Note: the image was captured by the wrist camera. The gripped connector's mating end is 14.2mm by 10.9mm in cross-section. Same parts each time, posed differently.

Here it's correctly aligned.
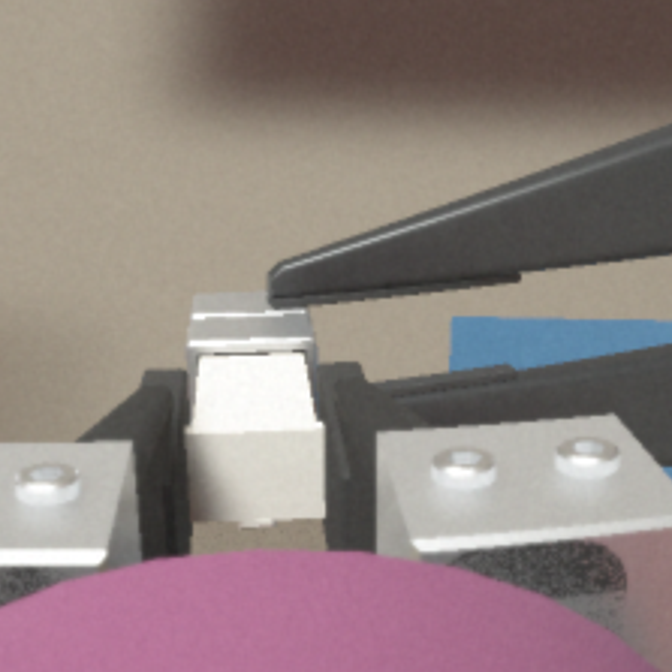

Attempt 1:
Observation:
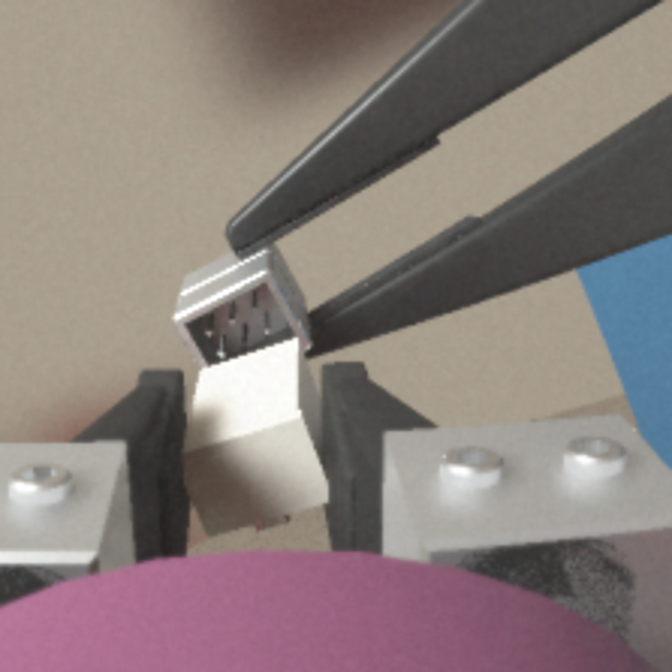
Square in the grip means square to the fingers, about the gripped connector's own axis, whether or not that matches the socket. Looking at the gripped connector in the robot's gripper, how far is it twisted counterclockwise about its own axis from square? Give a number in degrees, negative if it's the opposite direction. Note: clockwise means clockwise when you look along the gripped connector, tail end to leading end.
18

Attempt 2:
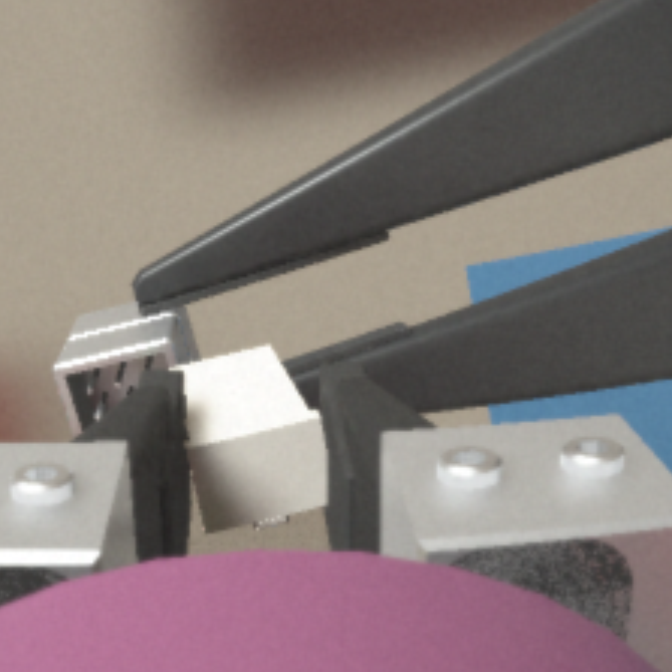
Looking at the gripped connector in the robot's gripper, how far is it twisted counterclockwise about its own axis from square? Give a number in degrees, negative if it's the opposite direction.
9

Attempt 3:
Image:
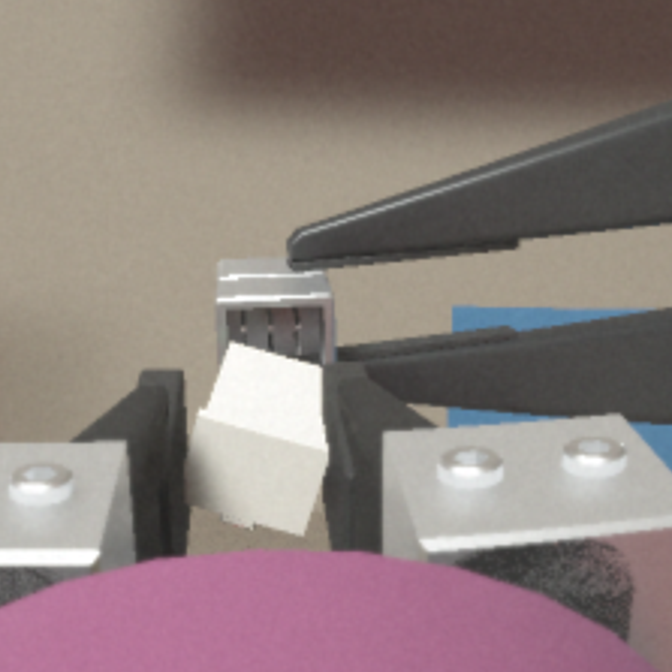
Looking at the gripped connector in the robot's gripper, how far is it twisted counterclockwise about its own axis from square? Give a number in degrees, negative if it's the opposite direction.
-17

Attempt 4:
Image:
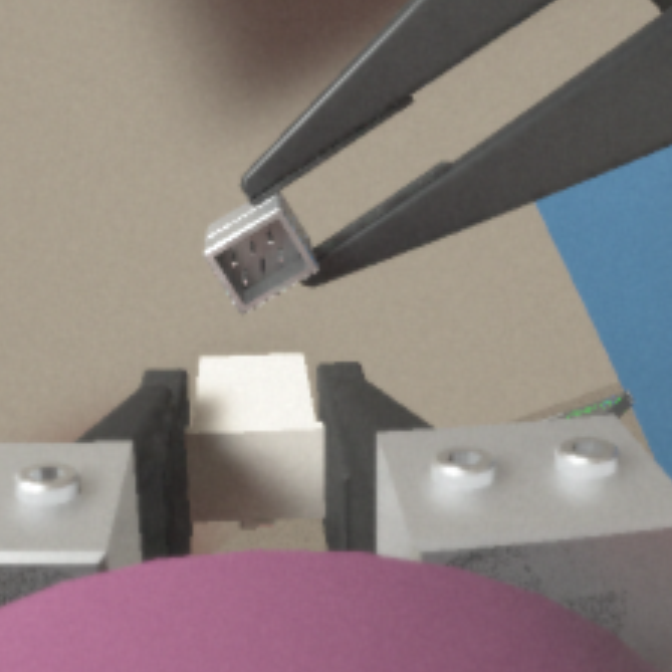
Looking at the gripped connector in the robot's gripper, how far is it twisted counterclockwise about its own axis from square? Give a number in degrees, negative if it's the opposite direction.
0

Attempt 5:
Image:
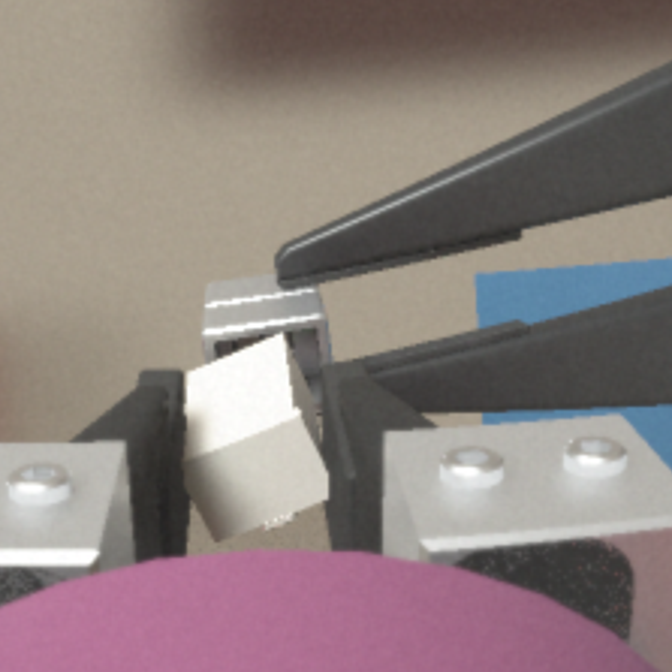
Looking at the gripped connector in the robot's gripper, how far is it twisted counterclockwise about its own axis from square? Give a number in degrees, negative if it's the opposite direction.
22

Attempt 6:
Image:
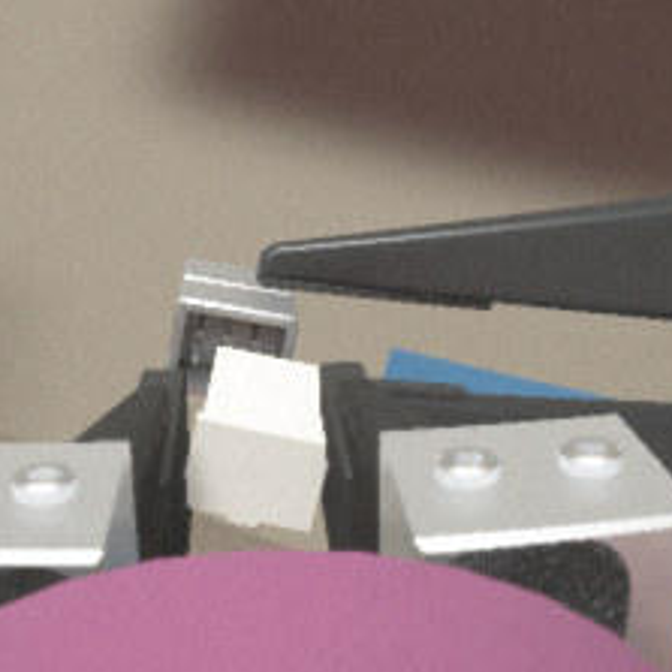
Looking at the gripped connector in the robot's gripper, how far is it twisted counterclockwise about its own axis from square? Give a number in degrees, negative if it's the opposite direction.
-14

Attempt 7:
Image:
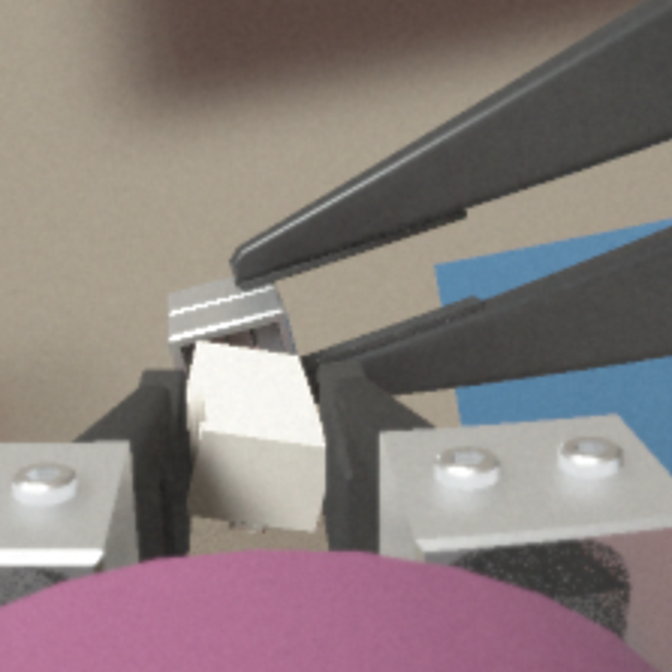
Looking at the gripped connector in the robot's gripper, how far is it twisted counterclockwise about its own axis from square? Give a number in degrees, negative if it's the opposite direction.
-14
